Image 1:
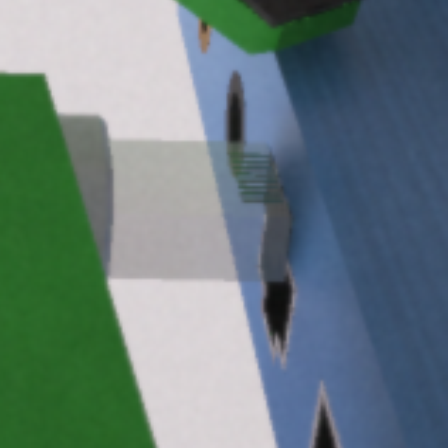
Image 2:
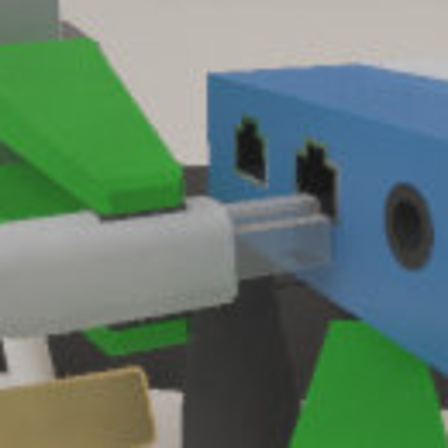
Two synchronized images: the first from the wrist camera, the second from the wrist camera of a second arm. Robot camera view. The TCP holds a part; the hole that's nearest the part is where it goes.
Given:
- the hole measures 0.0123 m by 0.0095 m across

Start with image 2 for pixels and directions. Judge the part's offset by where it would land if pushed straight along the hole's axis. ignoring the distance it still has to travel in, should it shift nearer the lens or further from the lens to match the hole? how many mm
nearer the lens, 2 mm

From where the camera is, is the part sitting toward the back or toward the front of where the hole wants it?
back

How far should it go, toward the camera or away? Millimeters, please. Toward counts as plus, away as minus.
+2 mm

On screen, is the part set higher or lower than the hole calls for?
lower
